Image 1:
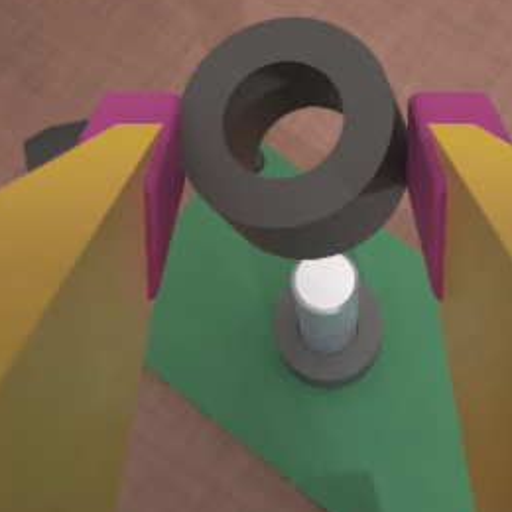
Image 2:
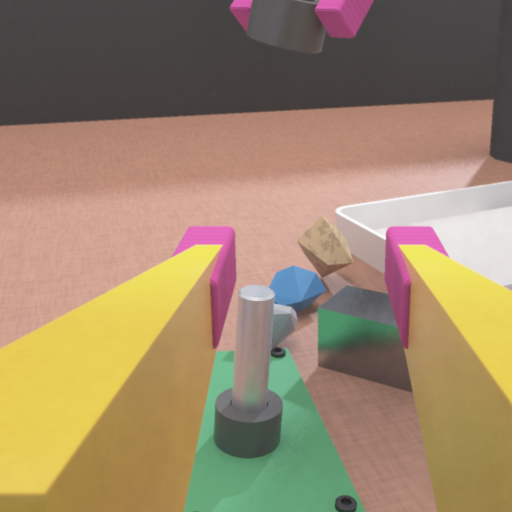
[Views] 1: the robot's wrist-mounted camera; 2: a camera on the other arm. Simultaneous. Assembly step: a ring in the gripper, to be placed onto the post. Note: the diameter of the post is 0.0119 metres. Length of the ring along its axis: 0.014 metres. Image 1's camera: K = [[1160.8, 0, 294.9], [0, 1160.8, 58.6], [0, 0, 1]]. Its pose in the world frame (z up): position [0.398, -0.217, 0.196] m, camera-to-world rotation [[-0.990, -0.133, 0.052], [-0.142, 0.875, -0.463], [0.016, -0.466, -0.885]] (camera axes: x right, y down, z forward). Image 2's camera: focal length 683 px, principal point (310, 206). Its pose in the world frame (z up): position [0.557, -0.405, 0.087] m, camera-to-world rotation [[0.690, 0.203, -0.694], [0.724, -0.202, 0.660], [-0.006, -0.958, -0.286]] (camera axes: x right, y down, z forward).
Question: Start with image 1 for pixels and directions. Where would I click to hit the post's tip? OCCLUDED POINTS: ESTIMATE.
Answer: (325, 279)

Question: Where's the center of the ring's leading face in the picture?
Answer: (310, 160)

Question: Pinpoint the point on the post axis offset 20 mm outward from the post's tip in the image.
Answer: (323, 250)

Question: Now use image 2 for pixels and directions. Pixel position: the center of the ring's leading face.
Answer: (283, 42)

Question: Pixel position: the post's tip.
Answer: (256, 291)

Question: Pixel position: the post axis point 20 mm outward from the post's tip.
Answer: (260, 231)

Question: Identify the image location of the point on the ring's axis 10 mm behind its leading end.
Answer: (291, 8)

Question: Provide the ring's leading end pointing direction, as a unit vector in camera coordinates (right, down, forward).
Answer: [-0.23, 0.90, 0.37]

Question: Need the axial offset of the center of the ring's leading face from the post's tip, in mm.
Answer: 78

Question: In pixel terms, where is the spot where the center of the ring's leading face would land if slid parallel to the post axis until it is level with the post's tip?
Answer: (266, 288)

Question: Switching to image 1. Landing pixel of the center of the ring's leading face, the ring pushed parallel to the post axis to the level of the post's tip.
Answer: (322, 304)

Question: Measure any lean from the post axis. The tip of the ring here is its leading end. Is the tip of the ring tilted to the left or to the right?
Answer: The tip is tilted to the right.

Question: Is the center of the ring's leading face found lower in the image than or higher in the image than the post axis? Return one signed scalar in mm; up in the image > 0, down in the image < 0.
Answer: -4
